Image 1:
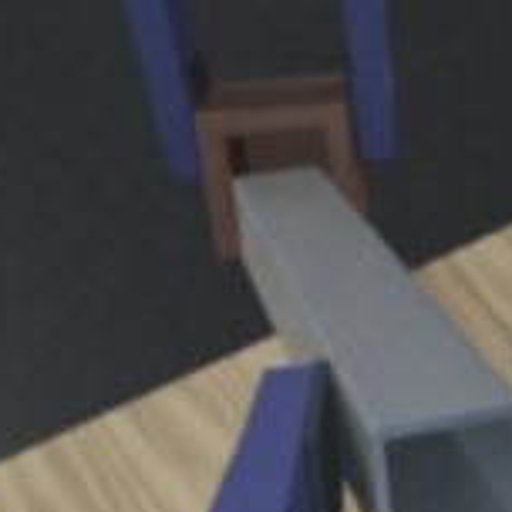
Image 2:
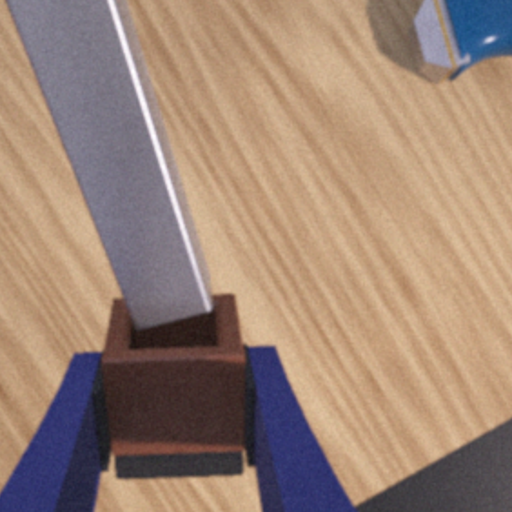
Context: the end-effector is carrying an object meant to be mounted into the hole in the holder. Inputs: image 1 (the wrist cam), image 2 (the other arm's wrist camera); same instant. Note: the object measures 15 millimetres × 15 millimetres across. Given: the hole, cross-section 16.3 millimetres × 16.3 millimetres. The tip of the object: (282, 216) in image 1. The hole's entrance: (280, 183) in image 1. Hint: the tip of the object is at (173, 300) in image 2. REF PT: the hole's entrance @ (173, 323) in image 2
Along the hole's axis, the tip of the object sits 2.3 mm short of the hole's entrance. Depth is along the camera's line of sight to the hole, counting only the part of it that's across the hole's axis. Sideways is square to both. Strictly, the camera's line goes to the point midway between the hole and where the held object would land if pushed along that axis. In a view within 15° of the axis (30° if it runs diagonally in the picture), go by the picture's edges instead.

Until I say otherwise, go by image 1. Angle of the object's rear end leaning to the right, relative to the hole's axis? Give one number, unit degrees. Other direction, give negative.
12.0
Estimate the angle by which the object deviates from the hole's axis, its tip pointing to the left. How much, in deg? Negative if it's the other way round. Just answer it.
12.0
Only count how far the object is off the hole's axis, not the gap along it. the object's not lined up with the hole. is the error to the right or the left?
to the right
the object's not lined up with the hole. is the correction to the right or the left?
to the left
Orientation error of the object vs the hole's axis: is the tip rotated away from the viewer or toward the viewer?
away
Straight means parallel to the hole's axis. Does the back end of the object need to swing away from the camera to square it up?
Yes
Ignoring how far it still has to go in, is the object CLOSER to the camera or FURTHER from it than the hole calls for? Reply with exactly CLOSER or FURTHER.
FURTHER
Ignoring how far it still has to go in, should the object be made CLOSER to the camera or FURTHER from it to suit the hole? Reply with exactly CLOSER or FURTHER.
CLOSER
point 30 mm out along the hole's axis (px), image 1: (260, 240)
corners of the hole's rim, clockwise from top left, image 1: (224, 139), (322, 130), (334, 225), (240, 234)
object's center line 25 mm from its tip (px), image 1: (307, 255)
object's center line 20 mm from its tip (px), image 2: (140, 204)
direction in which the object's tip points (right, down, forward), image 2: [0.28, 0.77, 0.57]
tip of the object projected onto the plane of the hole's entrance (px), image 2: (174, 311)
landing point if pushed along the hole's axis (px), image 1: (284, 212)
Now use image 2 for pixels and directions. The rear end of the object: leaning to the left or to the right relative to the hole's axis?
left
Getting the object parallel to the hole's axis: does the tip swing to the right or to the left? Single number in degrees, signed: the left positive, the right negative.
14.5
